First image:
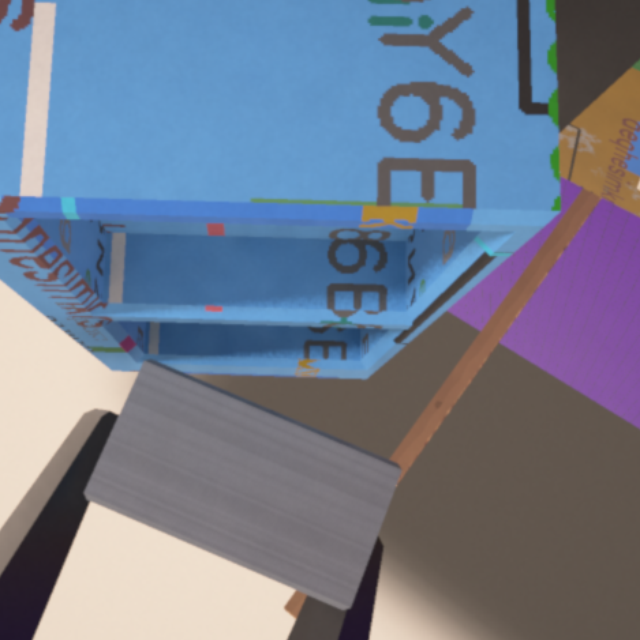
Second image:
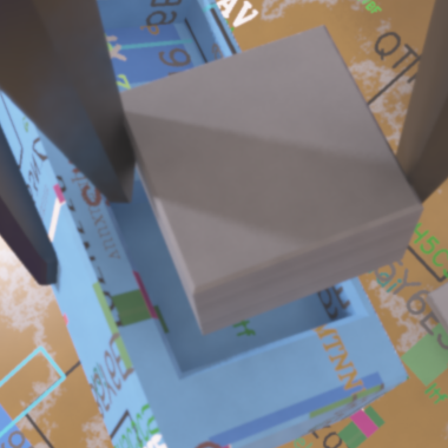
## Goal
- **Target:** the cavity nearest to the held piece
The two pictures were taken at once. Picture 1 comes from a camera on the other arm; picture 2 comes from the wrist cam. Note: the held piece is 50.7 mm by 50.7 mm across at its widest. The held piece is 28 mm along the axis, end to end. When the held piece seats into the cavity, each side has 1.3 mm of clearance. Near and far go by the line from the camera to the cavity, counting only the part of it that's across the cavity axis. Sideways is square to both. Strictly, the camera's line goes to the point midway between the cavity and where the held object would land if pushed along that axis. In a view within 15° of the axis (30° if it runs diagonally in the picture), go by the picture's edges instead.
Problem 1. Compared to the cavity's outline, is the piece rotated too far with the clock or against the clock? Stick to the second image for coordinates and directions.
with
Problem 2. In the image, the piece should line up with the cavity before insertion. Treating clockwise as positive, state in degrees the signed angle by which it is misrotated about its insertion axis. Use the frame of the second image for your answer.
+3°
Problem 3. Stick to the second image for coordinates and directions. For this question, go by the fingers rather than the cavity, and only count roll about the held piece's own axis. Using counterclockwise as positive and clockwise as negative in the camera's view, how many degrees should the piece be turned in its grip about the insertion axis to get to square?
-24°
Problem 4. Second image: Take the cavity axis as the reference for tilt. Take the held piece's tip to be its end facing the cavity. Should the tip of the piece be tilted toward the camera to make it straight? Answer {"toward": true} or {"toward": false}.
{"toward": true}
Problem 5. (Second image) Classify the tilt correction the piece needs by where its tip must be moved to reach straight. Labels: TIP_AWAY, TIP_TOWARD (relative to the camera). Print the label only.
TIP_TOWARD
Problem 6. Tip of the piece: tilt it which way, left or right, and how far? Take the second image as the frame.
15° to the left
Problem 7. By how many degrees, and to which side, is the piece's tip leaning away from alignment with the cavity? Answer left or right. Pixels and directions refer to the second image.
15 degrees, right
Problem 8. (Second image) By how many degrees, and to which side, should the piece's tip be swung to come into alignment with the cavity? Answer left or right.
15 degrees, left
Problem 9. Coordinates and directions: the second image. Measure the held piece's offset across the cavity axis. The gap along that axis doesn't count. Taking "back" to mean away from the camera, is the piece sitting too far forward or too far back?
too far back
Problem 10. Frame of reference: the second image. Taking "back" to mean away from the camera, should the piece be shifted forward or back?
forward
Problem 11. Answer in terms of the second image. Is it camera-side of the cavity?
No.
